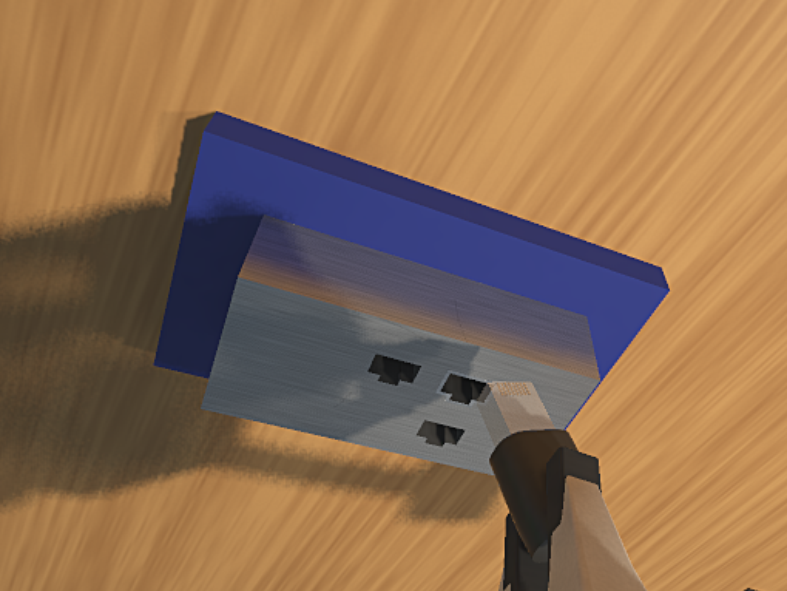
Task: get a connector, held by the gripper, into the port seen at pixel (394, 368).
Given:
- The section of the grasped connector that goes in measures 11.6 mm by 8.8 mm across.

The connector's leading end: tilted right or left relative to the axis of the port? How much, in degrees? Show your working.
Leading end at [503, 391]
20 mm back along its center line: [538, 466]
If it were straight, that would be at [508, 466]
The difference has a component of 31.7 px right
At about 4.92 px/mm, that's 31.7 / 4.92 = 6.4 mm
Its back end leans asin(6.4 / 20) = 19° that way, so its leading end points left
=> Left, 19 degrees

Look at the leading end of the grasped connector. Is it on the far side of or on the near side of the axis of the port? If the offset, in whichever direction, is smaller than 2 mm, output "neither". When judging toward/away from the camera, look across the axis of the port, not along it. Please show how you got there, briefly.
Leading end at [503, 391], port at [394, 368]
Gap along the axis ≈ 17.7 mm
Pushed straight in, it lands at [500, 336]
Its miss has a component of 34.0 px to the near side
Scale that way ≈ 2.9 px/mm
Offset = 34.0 / 2.9 = 11.7 mm
=> Near side

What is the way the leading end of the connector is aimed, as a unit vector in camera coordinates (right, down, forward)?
[-0.37, -0.64, 0.67]

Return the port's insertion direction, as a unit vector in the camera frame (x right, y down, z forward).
[-0.06, -0.60, 0.79]

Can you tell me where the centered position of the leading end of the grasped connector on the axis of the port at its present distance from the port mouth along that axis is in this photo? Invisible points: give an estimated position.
[388, 425]
